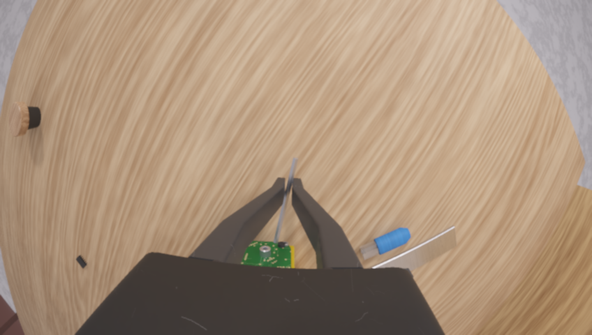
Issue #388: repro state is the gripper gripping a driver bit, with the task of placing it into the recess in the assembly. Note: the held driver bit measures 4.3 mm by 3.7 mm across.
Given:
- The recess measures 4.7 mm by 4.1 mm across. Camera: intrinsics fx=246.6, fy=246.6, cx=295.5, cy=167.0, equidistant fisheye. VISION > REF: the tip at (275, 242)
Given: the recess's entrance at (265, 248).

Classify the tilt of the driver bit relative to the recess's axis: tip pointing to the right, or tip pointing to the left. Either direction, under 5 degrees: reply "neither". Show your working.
Tip at (275, 242)
50 mm back along its center line: (289, 185)
If it were straight, that would be at (275, 183)
The difference has a component of 13.0 px to the right
At about 1.34 px/mm, that's 13.0 / 1.34 = 9.7 mm
Its back end leans asin(9.7 / 50) = 11° that way, so its tip points to the left
=> left

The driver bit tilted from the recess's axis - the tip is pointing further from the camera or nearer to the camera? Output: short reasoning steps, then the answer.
If it were straight, the driver bit would be seen about 60° from end-on
It's seen about 58° from end-on
Its back end leans 60 - 58 = 2° nearer to the camera, so its tip points further from the camera
=> further

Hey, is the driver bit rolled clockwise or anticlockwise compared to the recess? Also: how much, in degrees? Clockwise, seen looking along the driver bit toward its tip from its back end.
Hard to tell from this view: probably between 29 degrees clockwise and 55 degrees anticlockwise. A closer look or another angle would help.

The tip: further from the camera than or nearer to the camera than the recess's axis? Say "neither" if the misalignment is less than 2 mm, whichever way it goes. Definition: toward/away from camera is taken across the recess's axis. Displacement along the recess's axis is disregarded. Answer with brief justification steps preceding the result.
Tip at (275, 242), recess at (265, 248)
Gap along the axis ≈ 1.6 mm
Pushed straight in, it lands at (275, 243)
Its miss has a component of 4.3 px further from the camera
Scale that way ≈ 0.62 px/mm
Offset = 4.3 / 0.62 = 6.9 mm
=> further

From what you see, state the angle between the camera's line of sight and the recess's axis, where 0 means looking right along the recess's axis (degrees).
59 degrees

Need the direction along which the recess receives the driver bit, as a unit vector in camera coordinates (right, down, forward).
[-0.03, 0.98, 0.21]

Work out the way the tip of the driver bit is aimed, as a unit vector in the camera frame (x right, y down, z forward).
[-0.23, 0.94, 0.24]

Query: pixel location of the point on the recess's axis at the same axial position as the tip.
(265, 246)

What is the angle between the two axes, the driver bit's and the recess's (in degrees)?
12 degrees
